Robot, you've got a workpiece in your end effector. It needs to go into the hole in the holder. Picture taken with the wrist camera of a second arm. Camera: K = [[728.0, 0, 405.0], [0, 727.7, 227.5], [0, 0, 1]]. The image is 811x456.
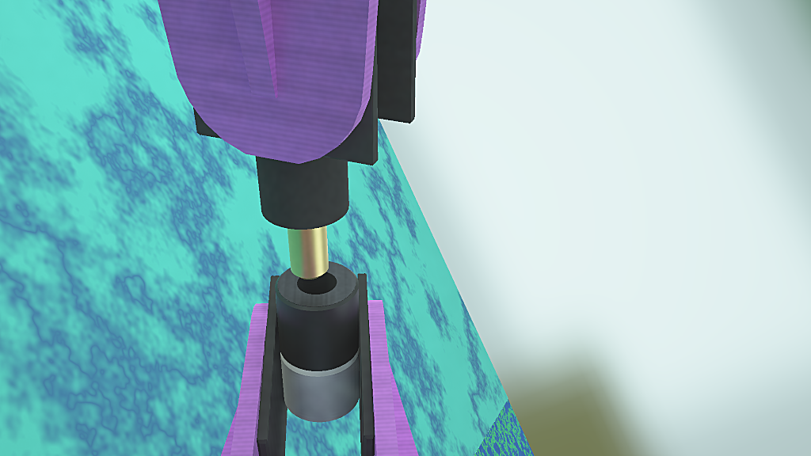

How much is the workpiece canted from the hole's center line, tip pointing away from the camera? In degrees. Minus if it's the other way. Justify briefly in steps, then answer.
If it were straight, the workpiece would be seen about 55° from end-on
It's seen about 55° from end-on
Its tail end leans 55 - 55 = 0°
Answer: 0
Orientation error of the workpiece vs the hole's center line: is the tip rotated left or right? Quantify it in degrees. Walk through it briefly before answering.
Tip at [310, 271]
10 mm back along its center line: [305, 212]
If it were straight, that would be at [307, 212]
The difference has a component of 1.1 px left
At about 7.28 px/mm, that's 1.1 / 7.28 = 0.2 mm
Its tail end leans asin(0.2 / 10) = 1° that way, so its tip points right
Answer: right, 1°
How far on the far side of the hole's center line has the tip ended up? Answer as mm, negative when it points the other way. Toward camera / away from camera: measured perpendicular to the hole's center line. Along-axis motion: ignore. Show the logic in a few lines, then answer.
Tip at [310, 271], hole at [317, 282]
Gap along the axis ≈ 3.1 mm
Pushed straight in, it lands at [310, 288]
Its miss has a component of 5.5 px toward the camera
Scale that way ≈ 4.0 px/mm
Offset = 5.5 / 4.0 = 1.4 mm
Answer: -1.4
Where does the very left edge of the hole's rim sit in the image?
[296, 283]
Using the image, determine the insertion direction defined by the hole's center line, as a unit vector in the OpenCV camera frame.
[-0.03, 0.85, 0.53]
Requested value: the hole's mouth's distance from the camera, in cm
11.0 cm
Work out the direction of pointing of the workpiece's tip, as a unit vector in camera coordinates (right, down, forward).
[-0.01, 0.85, 0.53]
